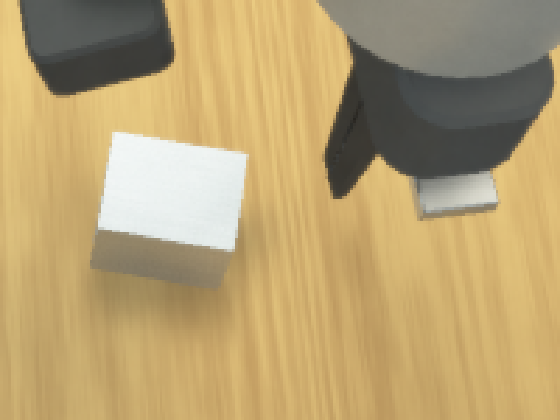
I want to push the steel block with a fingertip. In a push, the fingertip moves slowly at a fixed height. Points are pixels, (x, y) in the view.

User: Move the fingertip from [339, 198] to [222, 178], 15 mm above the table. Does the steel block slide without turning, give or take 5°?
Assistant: No
